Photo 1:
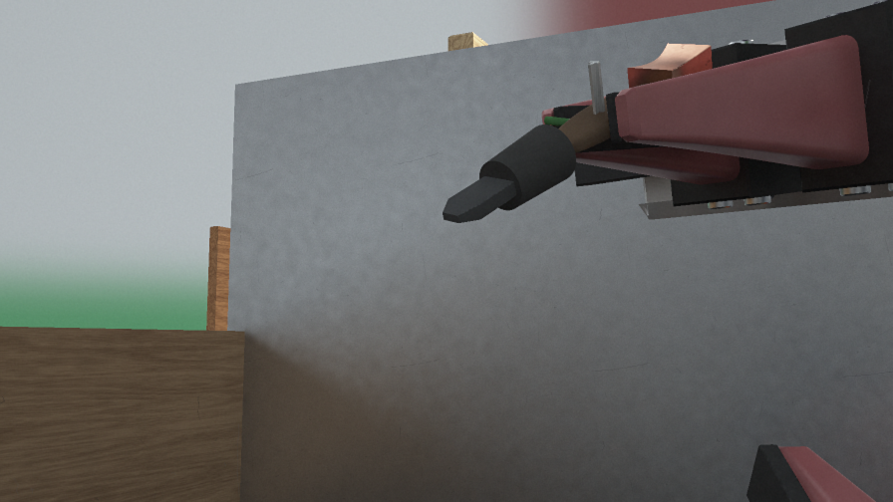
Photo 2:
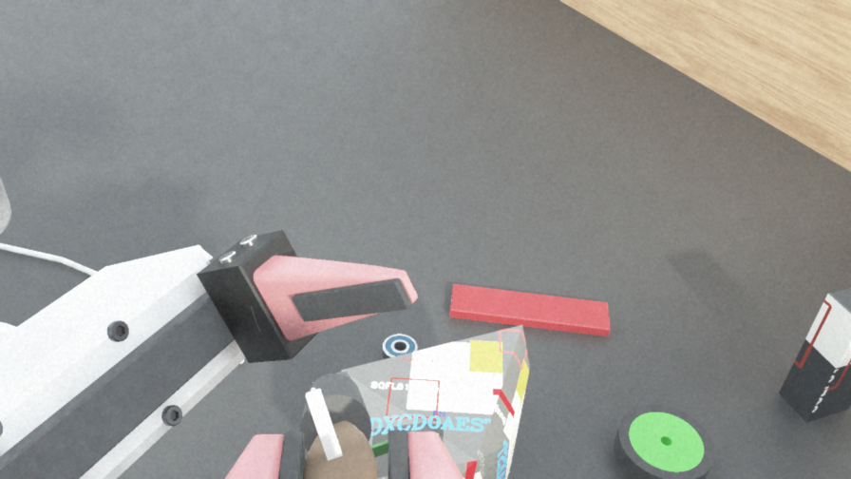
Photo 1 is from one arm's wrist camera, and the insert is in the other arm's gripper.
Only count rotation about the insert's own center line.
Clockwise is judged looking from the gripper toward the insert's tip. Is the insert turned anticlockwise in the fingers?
yes
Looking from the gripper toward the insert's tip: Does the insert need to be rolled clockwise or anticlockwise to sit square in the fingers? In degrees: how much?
clockwise, 17°
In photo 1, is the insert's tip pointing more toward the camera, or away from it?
toward
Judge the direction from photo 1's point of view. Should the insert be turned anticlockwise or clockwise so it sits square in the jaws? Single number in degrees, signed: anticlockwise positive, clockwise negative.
17
